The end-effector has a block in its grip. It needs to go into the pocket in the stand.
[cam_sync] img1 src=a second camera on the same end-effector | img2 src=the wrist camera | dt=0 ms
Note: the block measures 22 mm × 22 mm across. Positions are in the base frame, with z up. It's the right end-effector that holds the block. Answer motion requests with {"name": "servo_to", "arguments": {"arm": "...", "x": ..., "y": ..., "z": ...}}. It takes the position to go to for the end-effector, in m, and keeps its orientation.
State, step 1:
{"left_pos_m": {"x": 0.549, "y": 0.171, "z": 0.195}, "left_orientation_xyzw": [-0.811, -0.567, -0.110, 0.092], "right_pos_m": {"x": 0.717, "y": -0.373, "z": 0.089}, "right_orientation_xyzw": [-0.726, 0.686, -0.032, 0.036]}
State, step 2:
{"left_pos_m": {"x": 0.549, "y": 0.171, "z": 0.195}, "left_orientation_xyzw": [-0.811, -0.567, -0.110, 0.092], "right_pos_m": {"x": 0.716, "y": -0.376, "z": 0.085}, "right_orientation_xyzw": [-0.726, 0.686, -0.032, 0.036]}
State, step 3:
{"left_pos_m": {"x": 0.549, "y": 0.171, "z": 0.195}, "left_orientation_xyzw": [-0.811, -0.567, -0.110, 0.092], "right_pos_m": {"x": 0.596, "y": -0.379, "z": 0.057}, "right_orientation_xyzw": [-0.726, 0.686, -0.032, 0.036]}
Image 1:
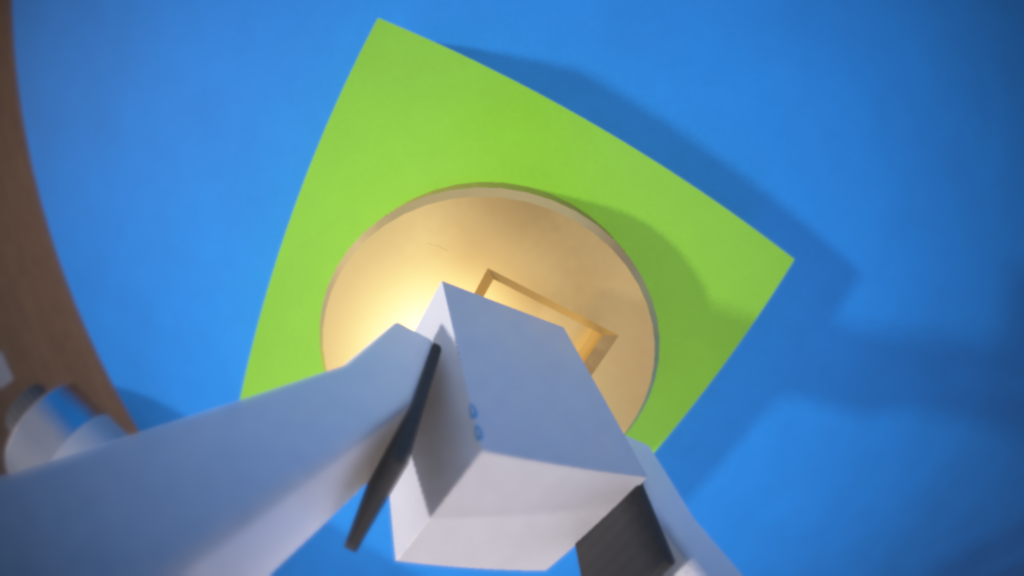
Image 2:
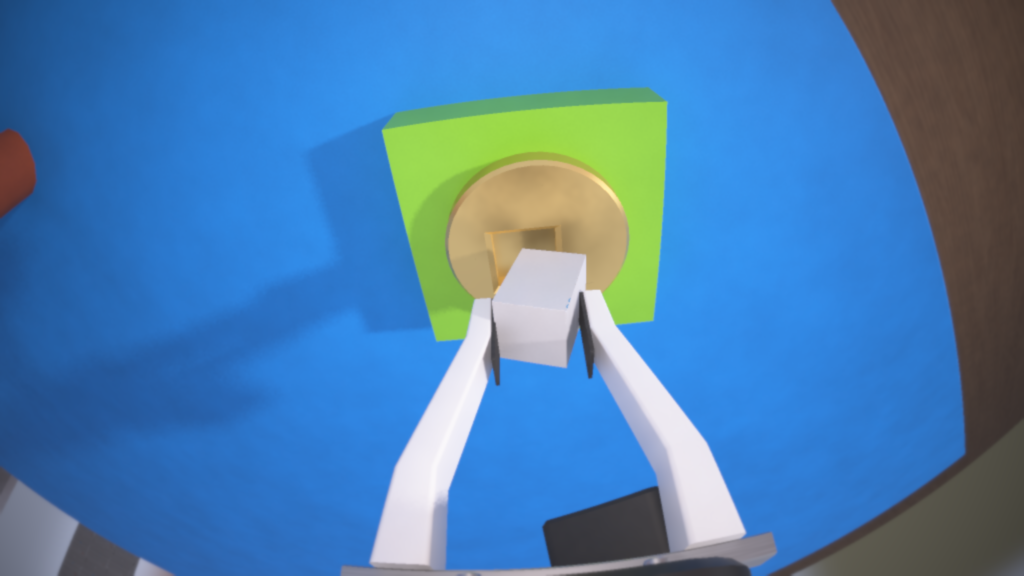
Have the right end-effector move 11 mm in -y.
{"name": "servo_to", "arguments": {"arm": "right", "x": 0.596, "y": -0.390, "z": 0.057}}
